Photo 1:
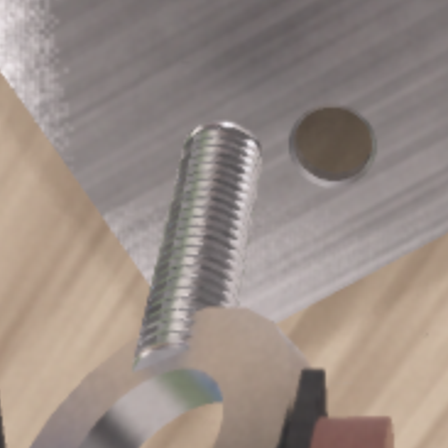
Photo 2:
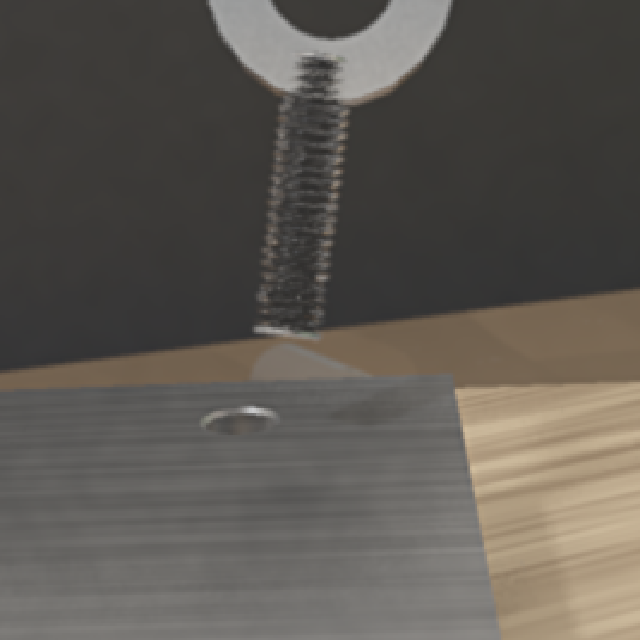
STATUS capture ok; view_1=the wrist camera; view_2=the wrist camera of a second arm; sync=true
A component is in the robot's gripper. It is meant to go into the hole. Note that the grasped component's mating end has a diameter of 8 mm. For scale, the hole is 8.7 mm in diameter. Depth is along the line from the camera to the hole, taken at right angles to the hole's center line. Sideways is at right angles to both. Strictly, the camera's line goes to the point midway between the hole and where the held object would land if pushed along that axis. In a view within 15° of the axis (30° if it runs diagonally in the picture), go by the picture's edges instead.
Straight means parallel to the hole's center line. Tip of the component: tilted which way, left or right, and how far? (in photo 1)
8° to the left

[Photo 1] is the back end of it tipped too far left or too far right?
right

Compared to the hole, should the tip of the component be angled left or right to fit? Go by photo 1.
Right.

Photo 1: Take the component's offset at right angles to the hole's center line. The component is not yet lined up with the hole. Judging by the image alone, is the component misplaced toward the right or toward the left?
Toward the left

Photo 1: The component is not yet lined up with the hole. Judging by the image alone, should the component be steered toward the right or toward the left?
Toward the right

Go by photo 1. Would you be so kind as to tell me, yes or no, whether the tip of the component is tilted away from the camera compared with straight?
No

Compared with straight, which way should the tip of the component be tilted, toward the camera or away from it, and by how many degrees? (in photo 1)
Away from the camera, 19°
